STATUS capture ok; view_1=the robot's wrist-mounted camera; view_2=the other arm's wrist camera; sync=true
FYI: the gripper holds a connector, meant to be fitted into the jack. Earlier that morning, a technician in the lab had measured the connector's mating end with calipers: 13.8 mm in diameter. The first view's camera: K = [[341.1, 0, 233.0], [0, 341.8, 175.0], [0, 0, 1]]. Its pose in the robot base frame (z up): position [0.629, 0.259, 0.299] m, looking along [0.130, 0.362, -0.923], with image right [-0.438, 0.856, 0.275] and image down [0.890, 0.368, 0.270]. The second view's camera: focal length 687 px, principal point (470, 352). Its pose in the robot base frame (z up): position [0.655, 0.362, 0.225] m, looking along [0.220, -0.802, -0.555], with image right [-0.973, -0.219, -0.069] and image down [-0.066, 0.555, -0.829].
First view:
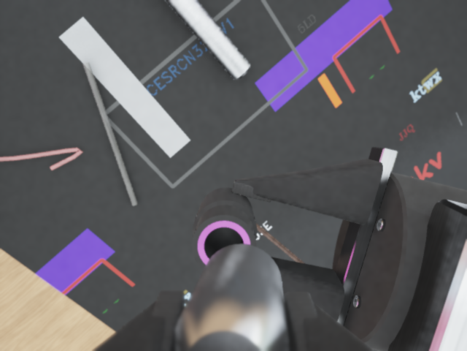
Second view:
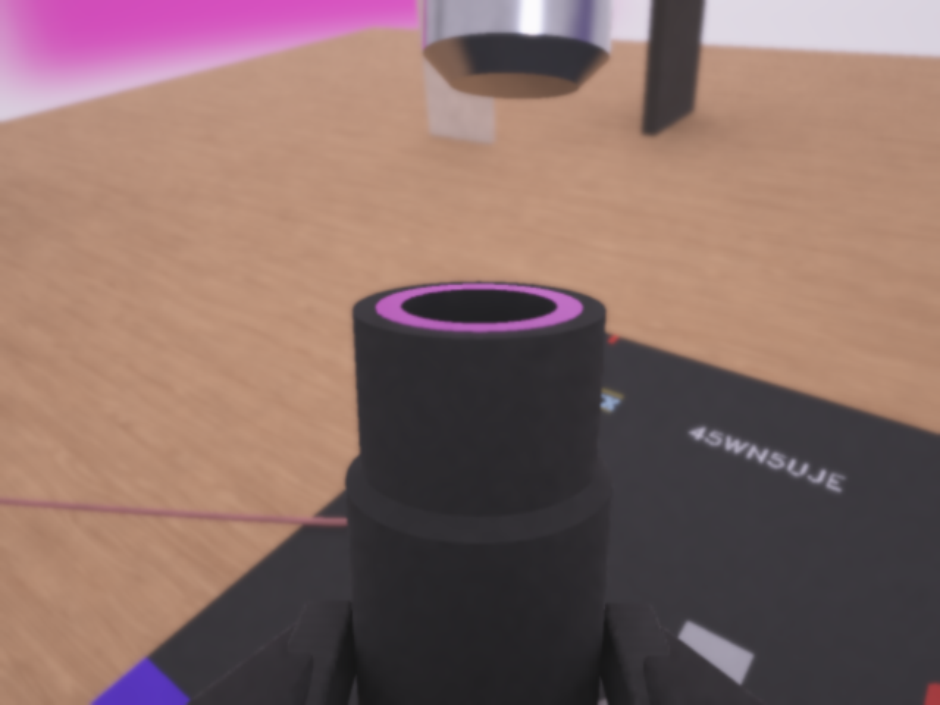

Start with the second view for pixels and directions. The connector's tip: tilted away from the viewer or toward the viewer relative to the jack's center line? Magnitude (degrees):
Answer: 6° toward
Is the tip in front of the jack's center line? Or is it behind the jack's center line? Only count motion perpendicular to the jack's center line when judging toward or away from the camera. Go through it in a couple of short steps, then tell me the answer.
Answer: The second view: tip at (514, 87), jack at (479, 304)
The first view: tip at (244, 264), jack at (224, 246)
Let g be the gap along the axis, d the offset away from the second view's camera, and s the offset to the right in the second view
s ≈ 2.7 mm
In the second view it looks 16.2 mm out along the axis: 0.97 g + 0.22 d = 16.2
In the first view it looks 6.5 mm across the axis (right is positive): -0.98 d + 0.2 s = 6.5
Solving: g = 18.1 mm, d = -6.1 mm
Answer: In front
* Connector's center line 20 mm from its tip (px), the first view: (239, 293)
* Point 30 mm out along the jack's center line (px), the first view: (221, 286)
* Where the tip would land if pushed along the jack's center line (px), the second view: (510, 321)
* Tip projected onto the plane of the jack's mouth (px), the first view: (242, 243)
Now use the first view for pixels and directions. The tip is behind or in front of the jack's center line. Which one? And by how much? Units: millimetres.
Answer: 0.9 mm in front
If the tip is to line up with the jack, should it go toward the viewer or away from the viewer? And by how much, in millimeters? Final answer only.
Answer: 0.9 mm away
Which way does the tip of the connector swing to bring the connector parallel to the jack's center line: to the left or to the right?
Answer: Left
